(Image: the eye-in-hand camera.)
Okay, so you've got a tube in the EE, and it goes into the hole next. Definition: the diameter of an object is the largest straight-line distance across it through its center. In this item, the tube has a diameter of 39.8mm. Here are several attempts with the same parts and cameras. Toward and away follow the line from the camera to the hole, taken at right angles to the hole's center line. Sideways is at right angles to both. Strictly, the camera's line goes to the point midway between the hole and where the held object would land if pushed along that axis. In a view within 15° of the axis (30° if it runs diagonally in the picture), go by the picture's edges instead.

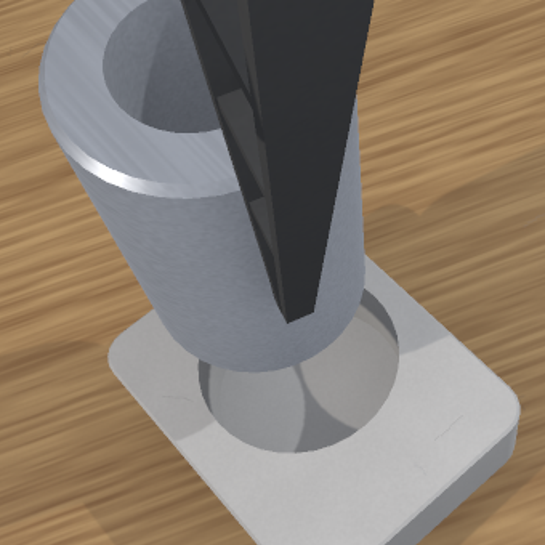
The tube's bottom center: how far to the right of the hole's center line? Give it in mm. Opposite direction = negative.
-1
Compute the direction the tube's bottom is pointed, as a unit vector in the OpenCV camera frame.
[0.00, 0.36, 0.93]

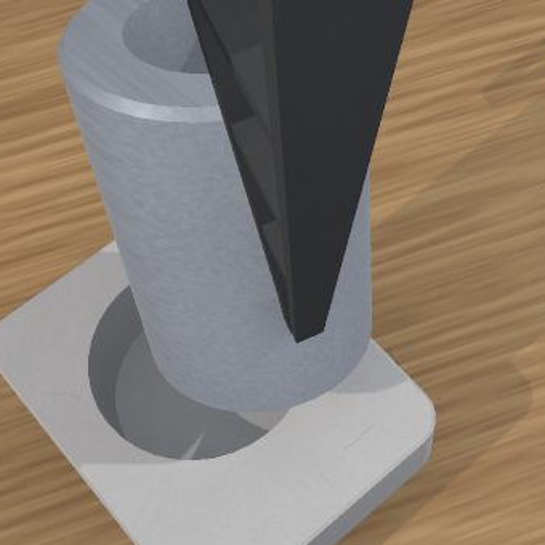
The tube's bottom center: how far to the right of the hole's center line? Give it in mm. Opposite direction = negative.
13
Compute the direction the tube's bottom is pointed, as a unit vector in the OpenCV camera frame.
[0.00, 0.63, 0.77]

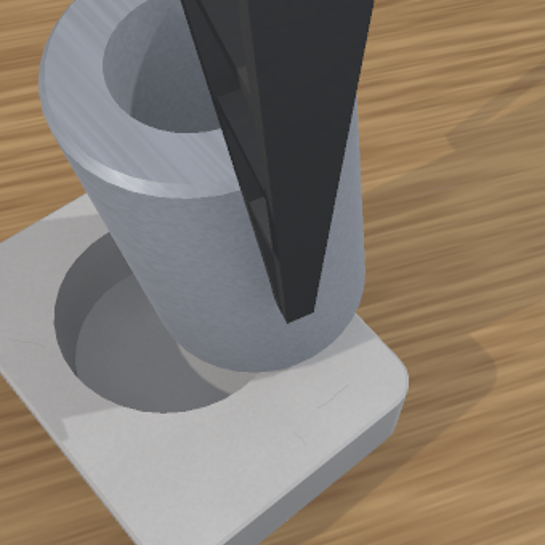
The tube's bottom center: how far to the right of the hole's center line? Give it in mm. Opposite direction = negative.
17
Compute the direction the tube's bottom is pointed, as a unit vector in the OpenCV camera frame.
[0.00, 0.36, 0.93]
